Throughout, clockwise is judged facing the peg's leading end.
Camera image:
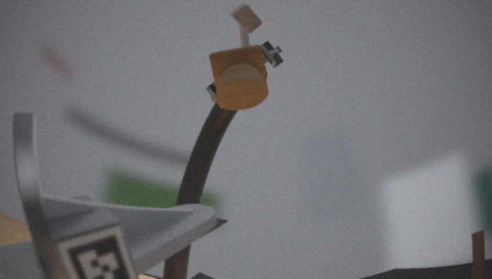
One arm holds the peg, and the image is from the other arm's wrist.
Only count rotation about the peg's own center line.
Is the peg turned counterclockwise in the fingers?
no
